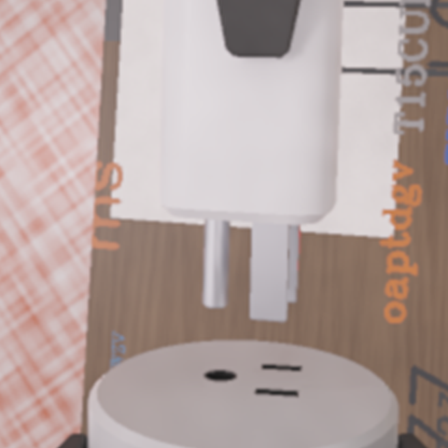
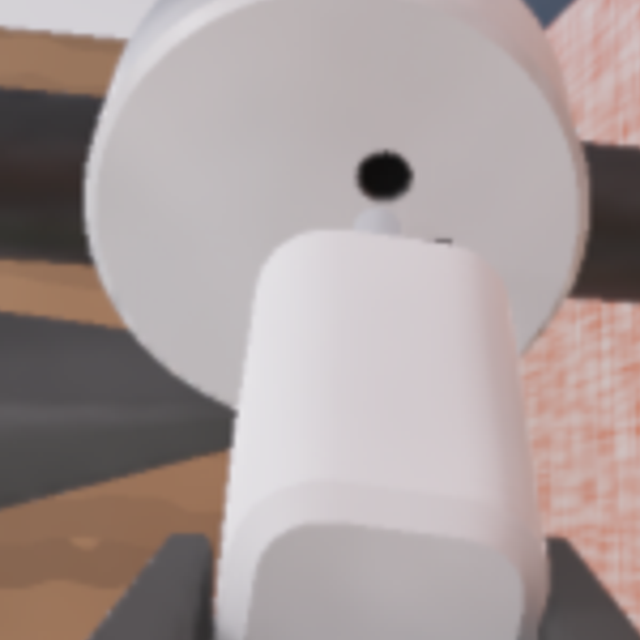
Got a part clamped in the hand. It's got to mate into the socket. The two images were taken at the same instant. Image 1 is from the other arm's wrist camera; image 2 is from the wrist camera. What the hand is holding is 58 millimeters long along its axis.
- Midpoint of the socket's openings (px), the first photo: (251, 377)
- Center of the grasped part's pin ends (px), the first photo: (246, 308)
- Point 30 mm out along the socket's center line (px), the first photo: (256, 218)
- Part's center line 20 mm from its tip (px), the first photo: (249, 199)
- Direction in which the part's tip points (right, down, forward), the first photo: [-0.03, 1.00, 0.09]
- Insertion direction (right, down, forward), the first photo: [-0.02, 1.00, 0.09]
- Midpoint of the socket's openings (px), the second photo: (381, 225)
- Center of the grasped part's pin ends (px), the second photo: (368, 278)
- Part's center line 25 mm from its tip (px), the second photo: (369, 419)
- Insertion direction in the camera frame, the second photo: [0.02, -0.30, 0.95]
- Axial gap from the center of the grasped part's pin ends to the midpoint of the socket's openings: 14 mm
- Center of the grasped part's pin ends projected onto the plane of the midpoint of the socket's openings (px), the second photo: (369, 215)
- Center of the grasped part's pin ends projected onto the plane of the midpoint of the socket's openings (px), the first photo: (244, 379)

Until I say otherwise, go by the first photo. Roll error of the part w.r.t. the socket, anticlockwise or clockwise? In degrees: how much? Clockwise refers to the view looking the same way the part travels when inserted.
5.1 deg clockwise

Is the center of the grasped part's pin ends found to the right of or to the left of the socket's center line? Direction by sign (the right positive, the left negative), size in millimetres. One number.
-1

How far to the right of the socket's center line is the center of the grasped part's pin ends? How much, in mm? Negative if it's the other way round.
-1
